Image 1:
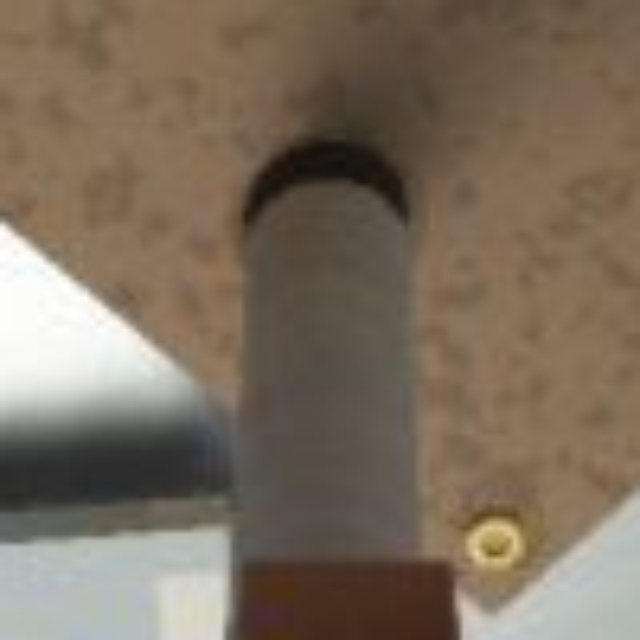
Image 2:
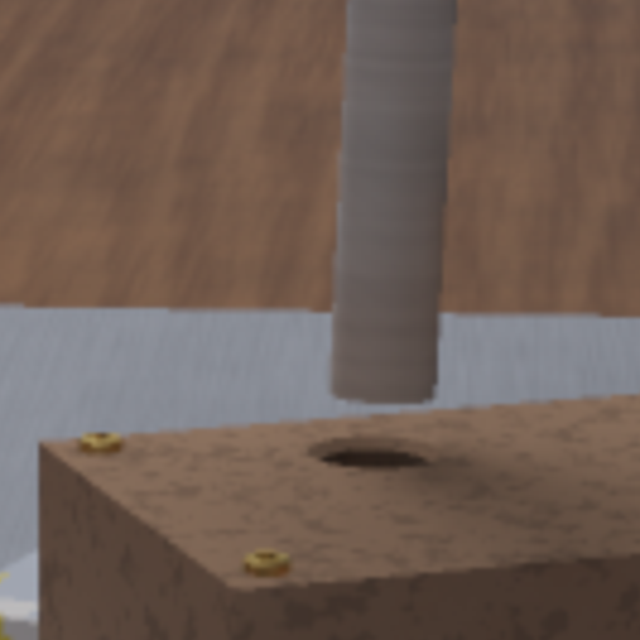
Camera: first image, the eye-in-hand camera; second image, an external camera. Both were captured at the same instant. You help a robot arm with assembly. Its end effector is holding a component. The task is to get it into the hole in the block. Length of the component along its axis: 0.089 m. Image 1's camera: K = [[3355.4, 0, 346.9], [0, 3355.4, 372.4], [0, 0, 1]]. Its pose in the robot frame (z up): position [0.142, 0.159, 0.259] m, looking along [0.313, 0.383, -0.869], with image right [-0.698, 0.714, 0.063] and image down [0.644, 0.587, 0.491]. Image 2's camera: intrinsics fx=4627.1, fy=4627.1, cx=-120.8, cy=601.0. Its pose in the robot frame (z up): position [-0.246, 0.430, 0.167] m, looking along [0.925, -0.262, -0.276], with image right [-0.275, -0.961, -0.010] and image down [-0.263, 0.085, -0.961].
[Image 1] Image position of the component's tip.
[329, 254]
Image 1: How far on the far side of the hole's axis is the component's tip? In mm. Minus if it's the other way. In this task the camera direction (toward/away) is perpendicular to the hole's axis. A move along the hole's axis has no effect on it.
-1
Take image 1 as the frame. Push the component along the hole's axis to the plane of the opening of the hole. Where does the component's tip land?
[324, 213]
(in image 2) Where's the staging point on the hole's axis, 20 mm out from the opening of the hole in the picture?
[378, 272]
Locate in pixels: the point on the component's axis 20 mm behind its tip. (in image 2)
[391, 212]
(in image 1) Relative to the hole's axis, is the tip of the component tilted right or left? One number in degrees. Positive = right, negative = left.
4
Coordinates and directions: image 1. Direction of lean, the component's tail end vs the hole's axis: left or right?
Left
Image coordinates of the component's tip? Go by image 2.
[382, 394]
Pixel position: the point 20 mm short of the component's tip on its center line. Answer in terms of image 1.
[327, 394]
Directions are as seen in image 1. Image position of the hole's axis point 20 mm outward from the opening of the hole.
[344, 356]
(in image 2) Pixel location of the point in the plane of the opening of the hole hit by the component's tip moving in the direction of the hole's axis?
[381, 452]
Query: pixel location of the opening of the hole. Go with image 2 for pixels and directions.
[374, 452]
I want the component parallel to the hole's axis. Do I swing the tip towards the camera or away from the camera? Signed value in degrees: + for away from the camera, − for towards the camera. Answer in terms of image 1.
-1
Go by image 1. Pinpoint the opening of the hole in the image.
[327, 222]
